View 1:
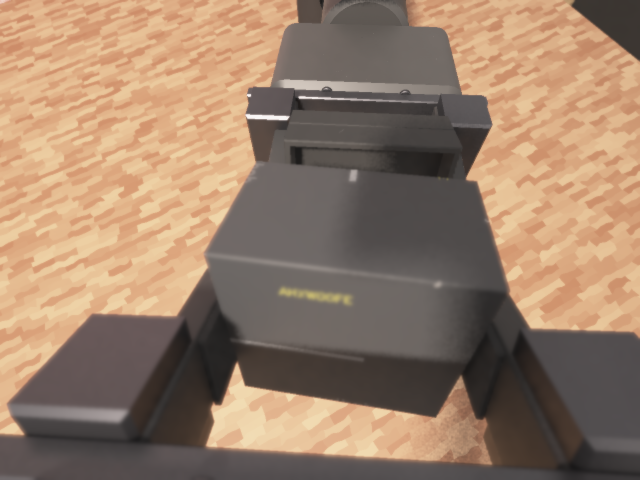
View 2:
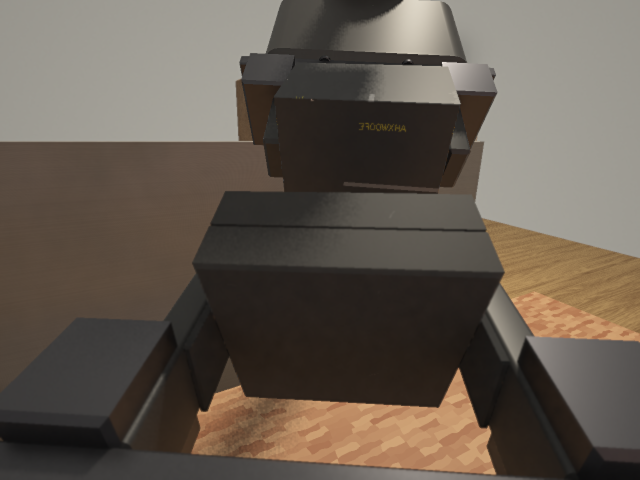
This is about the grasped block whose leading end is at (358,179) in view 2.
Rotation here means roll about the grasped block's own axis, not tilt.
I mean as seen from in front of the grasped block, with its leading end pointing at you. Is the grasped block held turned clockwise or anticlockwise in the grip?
anticlockwise
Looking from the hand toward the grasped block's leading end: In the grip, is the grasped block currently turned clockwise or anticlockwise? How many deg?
3° clockwise
